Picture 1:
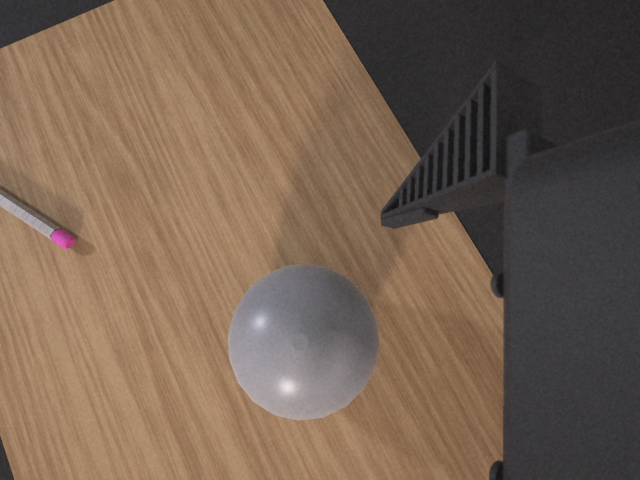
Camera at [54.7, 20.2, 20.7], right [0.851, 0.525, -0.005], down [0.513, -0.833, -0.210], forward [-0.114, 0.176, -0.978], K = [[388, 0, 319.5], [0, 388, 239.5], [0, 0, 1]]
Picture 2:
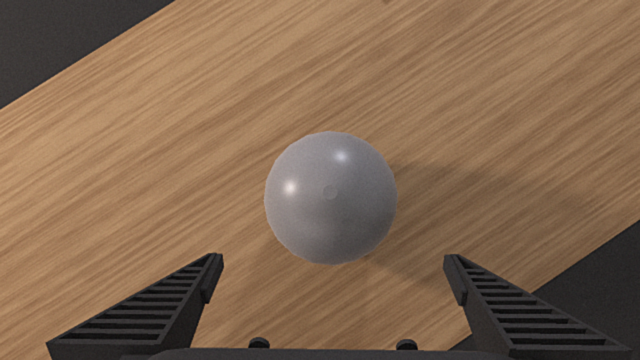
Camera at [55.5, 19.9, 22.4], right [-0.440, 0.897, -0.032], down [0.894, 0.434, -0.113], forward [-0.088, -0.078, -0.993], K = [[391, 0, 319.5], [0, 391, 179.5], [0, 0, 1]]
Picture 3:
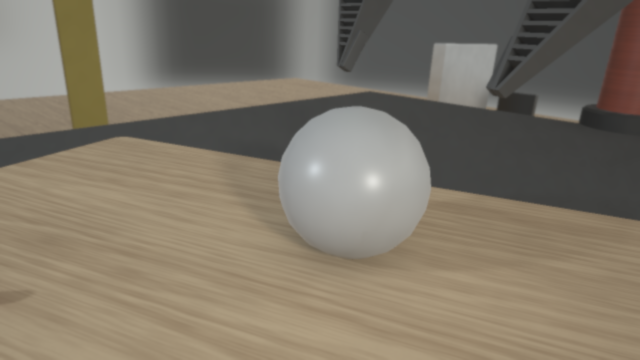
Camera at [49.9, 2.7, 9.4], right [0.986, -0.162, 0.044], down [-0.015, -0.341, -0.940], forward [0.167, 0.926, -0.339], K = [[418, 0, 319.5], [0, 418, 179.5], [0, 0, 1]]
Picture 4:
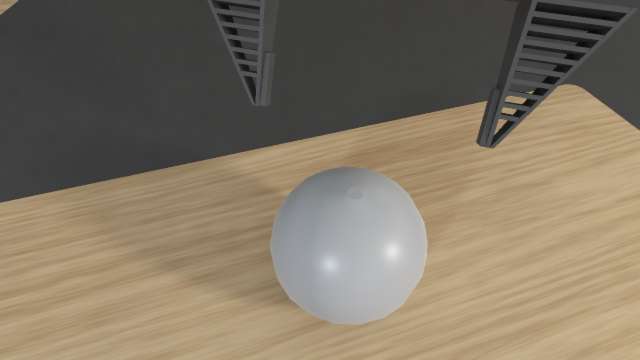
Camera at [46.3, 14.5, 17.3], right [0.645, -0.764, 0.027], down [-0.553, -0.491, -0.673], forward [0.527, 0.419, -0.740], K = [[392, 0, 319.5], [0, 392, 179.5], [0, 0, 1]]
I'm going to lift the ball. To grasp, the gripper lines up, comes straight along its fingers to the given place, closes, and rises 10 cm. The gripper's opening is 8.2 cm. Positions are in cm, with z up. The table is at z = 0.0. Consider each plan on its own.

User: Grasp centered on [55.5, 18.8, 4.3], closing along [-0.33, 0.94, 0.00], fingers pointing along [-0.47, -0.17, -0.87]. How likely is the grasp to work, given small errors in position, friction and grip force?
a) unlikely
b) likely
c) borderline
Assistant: c

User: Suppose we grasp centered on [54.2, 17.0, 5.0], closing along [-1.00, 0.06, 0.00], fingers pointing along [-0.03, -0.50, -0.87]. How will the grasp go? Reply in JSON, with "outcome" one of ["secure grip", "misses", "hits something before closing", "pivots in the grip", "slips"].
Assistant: {"outcome": "slips"}

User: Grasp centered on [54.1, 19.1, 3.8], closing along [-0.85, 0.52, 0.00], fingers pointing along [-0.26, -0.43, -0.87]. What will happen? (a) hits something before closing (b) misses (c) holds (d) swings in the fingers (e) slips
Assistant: c

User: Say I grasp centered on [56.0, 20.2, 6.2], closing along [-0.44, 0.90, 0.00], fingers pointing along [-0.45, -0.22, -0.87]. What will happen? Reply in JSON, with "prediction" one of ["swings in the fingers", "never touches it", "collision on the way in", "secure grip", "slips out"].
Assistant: {"prediction": "never touches it"}

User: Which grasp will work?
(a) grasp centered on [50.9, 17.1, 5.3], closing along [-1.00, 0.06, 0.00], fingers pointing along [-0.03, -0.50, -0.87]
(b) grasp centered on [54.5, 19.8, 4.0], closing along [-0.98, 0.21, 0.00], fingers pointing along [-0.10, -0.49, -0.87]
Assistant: (b)
